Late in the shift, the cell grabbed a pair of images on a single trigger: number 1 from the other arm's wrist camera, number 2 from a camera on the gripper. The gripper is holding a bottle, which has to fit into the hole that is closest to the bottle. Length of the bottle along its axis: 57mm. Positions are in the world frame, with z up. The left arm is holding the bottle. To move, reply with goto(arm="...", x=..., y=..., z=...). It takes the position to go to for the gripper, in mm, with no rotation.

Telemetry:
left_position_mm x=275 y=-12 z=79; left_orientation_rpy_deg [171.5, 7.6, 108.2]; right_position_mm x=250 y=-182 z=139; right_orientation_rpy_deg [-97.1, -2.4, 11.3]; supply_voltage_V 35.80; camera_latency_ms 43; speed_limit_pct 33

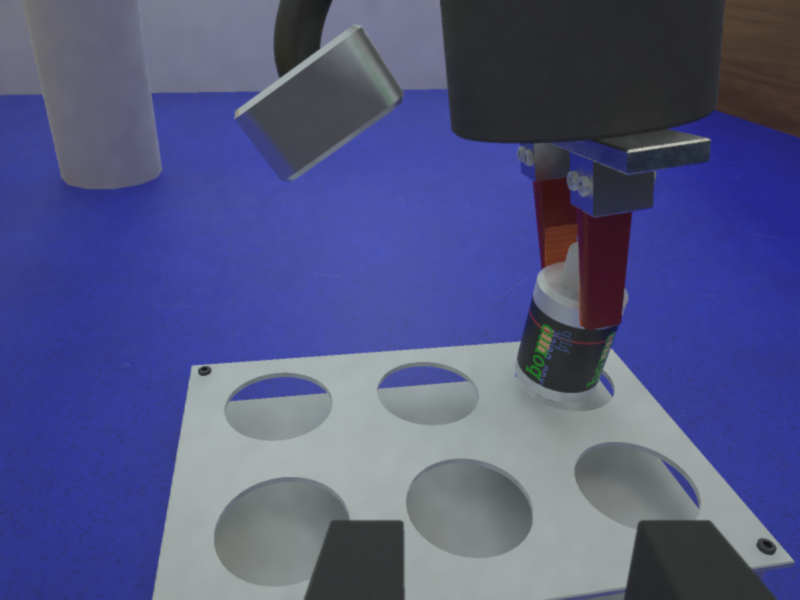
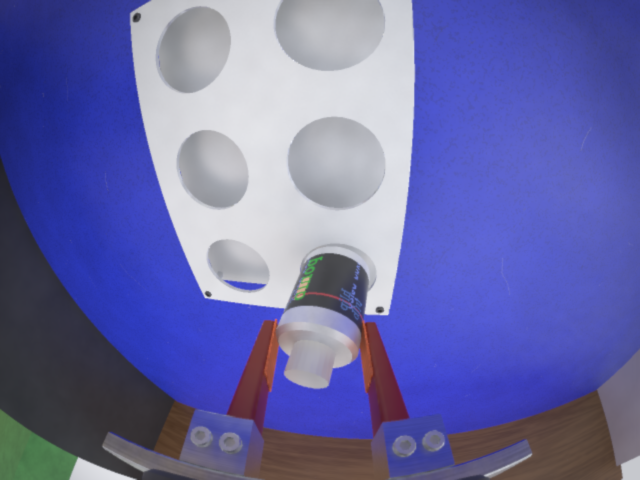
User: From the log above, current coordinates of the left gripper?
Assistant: x=275 y=-12 z=79

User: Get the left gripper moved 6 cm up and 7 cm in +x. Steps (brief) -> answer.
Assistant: Now at x=275 y=-12 z=79
Move by x=70 y=0 z=60
x: 275 + 70 = 345
y: -12 + 0 = -12
z: 79 + 60 = 139
Answer: goto(arm="left", x=345, y=-12, z=139)
